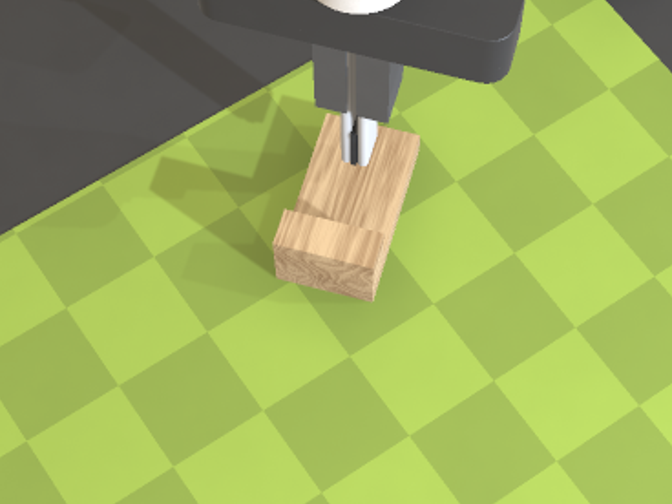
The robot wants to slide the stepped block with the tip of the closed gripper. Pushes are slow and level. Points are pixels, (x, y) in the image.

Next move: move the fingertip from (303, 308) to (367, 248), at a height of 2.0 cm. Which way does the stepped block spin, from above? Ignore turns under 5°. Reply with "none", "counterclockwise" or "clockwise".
counterclockwise
